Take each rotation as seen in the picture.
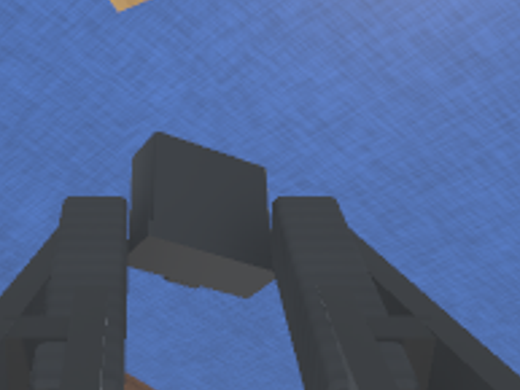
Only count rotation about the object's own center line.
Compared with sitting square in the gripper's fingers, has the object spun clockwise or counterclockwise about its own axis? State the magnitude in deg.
27.2 degrees clockwise
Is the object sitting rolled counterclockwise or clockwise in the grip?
Clockwise
